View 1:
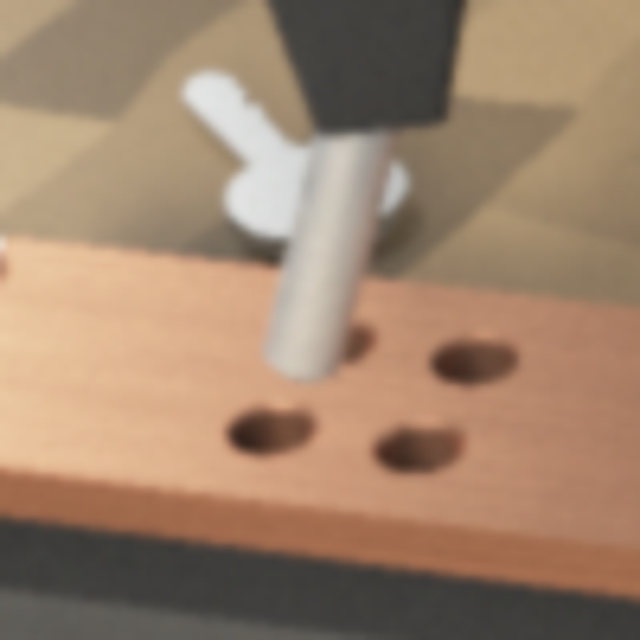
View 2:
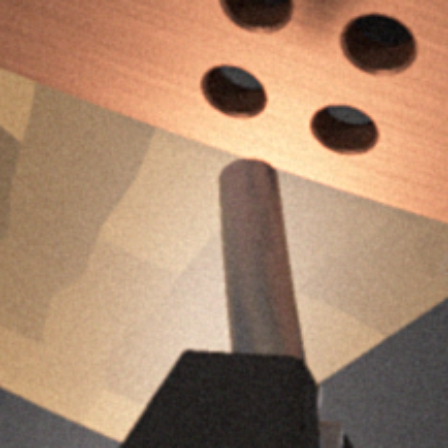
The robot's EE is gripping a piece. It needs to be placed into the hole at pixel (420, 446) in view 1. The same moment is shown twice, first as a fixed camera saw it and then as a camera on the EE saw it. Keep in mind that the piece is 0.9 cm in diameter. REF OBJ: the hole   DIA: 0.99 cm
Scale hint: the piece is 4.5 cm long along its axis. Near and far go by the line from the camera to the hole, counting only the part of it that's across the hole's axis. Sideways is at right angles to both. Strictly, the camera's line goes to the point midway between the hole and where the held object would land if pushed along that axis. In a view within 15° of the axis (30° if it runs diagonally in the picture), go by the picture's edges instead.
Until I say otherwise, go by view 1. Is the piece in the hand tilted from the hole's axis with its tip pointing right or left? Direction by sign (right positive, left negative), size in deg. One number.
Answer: -20

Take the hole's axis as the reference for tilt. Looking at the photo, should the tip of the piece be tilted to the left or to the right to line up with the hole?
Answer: To the right.

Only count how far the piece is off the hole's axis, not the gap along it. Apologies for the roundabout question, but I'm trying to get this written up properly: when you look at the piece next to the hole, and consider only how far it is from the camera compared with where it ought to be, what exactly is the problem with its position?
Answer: It's too far from the camera
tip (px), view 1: (299, 366)
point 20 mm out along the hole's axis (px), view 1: (398, 295)
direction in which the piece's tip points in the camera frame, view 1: [-0.25, 0.75, 0.62]
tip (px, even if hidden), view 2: (248, 174)
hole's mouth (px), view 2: (344, 130)
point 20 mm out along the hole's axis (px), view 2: (316, 233)
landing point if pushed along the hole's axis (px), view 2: (268, 120)
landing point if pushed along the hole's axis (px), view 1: (313, 451)
